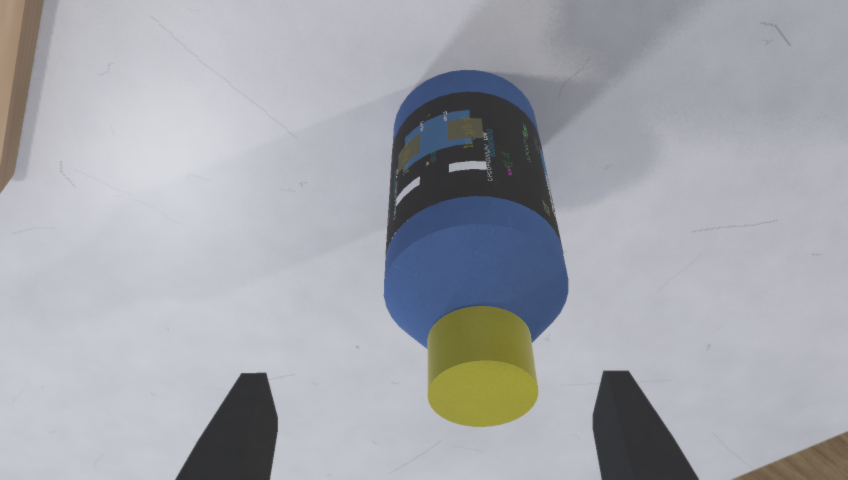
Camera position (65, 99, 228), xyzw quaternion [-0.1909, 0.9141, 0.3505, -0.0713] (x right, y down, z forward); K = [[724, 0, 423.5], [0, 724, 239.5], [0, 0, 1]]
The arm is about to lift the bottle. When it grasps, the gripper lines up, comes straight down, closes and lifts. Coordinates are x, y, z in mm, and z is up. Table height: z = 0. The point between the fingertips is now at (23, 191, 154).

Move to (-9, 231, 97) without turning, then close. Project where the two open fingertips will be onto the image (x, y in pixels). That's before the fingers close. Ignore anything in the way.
(379, 328) and (580, 327)

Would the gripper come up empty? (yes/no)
no

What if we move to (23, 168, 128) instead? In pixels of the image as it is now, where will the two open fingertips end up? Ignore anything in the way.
(331, 200) and (643, 197)

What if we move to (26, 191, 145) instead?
(261, 348) and (571, 346)

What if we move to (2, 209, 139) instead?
(359, 404) and (624, 402)

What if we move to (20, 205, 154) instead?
(266, 442) and (568, 440)
